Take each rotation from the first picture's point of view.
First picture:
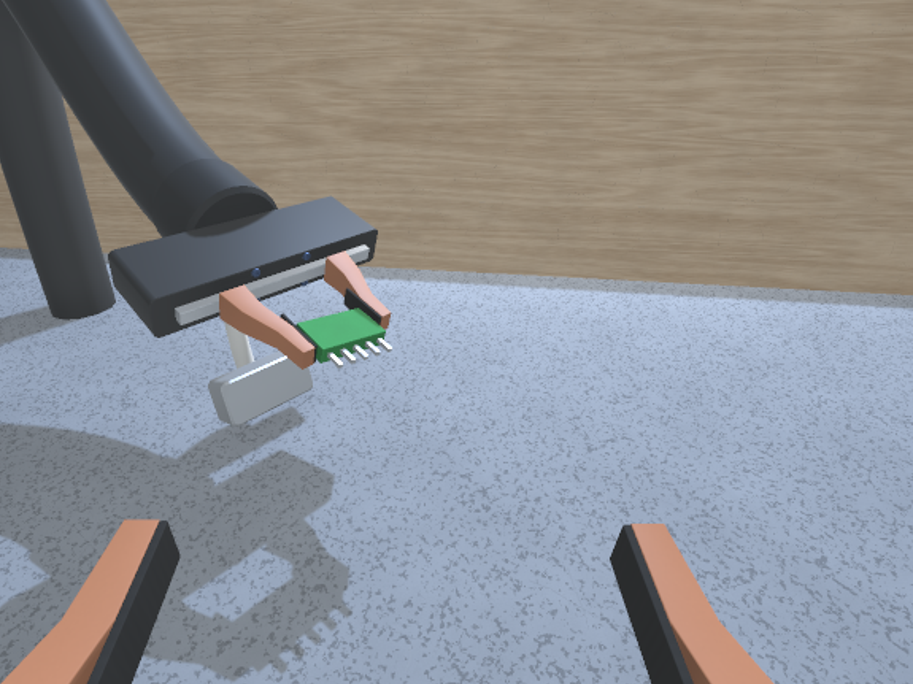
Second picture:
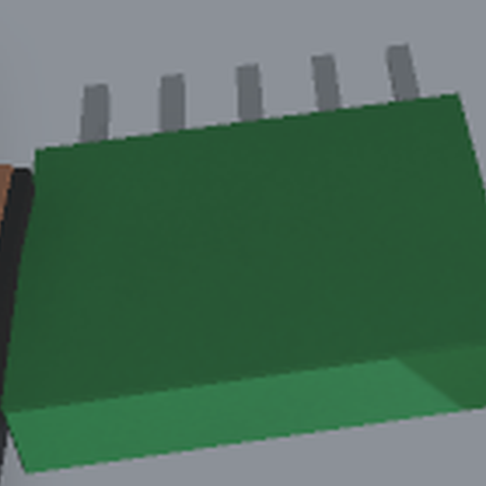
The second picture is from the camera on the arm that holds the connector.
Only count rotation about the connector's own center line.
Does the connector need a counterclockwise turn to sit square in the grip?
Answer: yes

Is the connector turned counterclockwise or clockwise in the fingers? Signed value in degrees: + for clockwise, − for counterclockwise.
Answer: 7
